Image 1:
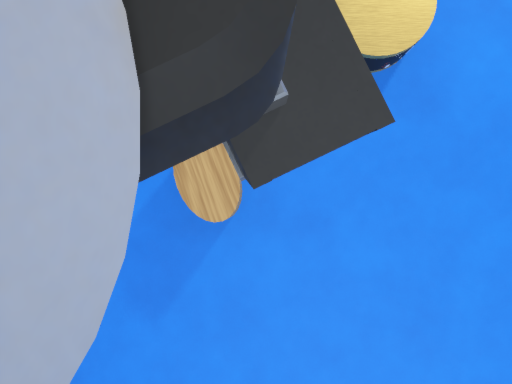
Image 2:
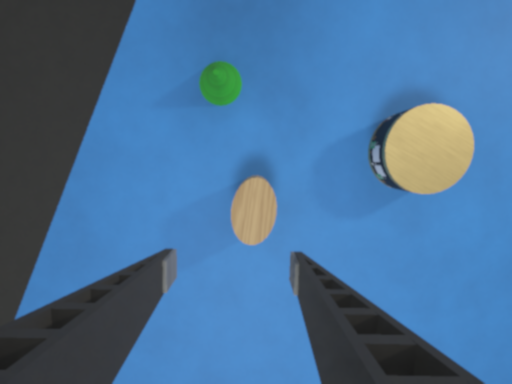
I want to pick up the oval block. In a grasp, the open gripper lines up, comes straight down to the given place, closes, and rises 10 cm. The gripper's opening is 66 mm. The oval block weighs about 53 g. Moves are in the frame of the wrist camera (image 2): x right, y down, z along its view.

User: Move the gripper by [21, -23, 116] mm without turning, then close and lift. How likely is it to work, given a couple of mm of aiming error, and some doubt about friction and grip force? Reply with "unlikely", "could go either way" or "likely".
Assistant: could go either way

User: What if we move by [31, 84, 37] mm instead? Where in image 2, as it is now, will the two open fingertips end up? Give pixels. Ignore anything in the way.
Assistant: [235, 361] and [324, 363]

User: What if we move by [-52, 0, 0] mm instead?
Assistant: [87, 263] and [200, 265]

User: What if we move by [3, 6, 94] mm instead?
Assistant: [211, 241] and [279, 242]

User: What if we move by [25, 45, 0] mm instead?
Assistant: [220, 339] and [332, 341]
